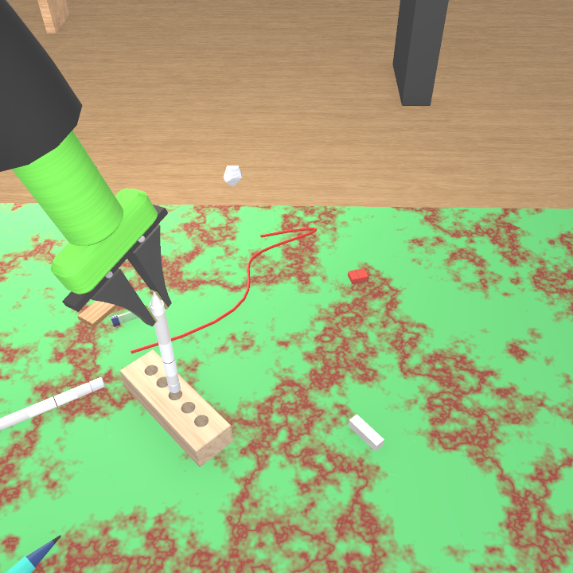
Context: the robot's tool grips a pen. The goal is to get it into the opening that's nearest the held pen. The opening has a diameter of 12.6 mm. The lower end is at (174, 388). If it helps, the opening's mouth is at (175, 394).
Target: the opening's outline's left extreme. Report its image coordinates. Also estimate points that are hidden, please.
(168, 396)
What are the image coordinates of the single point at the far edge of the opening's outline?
(174, 389)
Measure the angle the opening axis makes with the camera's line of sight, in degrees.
37°
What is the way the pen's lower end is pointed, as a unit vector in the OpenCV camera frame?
[-0.03, 0.67, 0.74]
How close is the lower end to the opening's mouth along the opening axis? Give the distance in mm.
8.9 mm
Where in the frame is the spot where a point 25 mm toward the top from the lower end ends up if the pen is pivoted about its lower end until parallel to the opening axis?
(170, 371)
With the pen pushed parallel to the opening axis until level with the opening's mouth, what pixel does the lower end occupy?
(176, 394)
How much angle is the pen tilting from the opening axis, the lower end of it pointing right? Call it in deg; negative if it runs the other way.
-1
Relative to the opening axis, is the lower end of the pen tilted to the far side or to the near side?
Far side
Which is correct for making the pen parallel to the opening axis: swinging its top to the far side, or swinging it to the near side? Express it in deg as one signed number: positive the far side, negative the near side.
3
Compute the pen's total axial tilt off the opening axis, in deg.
3°
